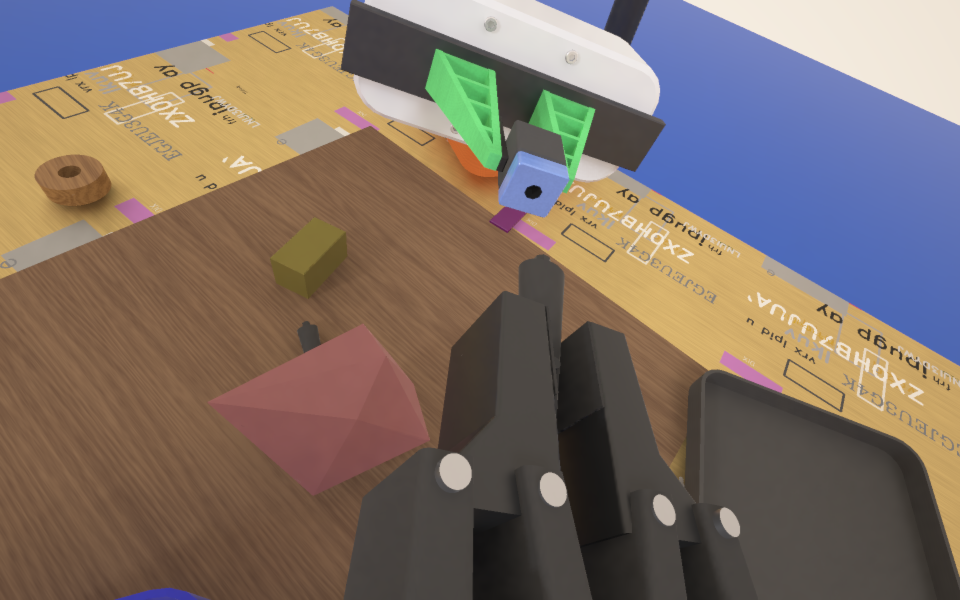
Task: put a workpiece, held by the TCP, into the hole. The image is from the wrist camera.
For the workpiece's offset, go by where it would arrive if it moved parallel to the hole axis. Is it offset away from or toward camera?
Toward
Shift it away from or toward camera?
Away
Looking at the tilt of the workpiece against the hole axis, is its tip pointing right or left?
right
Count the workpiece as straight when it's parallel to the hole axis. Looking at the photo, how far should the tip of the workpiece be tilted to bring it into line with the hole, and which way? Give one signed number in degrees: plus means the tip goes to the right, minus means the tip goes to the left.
-5°
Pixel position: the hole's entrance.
(533, 192)
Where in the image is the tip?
(541, 260)
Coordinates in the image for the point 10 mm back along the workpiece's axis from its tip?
(541, 289)
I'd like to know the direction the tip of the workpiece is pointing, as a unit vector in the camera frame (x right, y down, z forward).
[0.10, -0.75, 0.65]
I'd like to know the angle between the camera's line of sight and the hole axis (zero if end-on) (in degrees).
38°
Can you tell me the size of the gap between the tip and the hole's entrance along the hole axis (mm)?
28.7 mm
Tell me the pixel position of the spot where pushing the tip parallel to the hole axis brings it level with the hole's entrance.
(534, 189)
